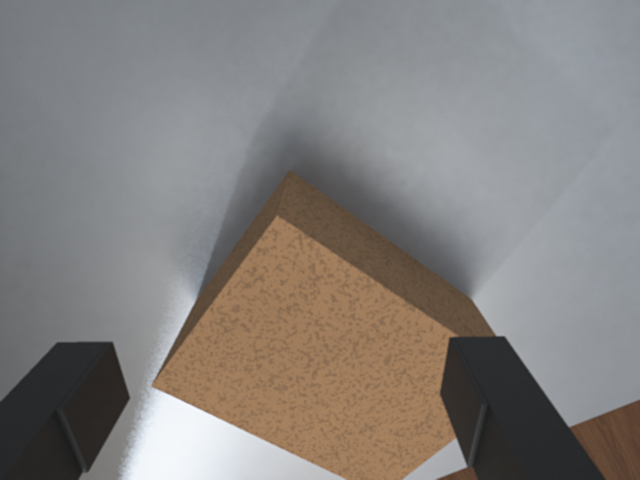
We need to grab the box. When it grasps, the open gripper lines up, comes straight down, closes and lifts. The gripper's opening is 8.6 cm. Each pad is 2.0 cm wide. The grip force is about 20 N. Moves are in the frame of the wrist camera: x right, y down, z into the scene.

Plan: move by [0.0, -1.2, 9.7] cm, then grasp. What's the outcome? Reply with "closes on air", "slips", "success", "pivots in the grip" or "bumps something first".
bumps something first

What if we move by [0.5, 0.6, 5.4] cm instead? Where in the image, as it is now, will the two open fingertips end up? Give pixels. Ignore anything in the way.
[203, 338] and [411, 335]

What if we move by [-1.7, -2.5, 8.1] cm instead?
[177, 260] and [354, 258]

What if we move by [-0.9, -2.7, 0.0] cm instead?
[87, 268] and [408, 264]
